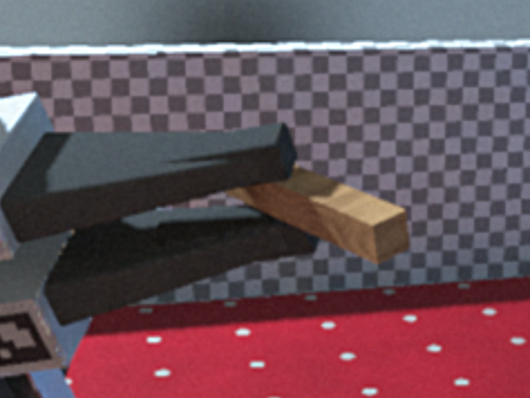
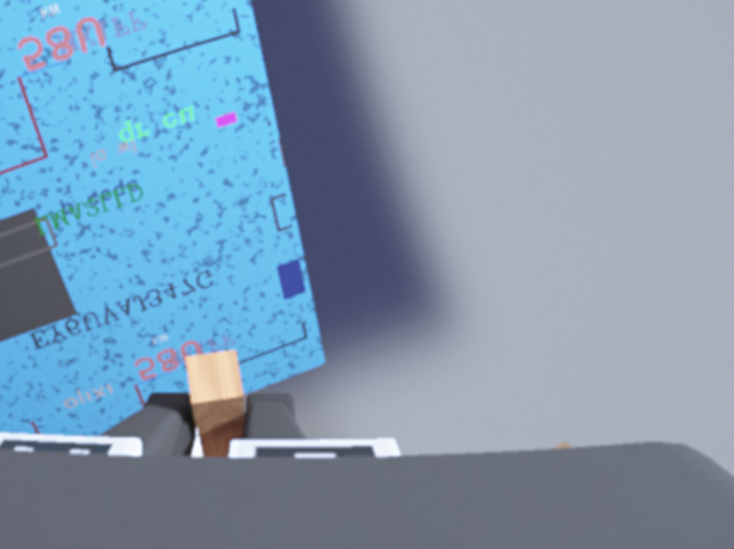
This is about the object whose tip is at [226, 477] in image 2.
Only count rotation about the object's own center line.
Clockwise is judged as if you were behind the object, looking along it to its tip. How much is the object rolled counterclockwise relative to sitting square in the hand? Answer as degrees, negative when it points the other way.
10
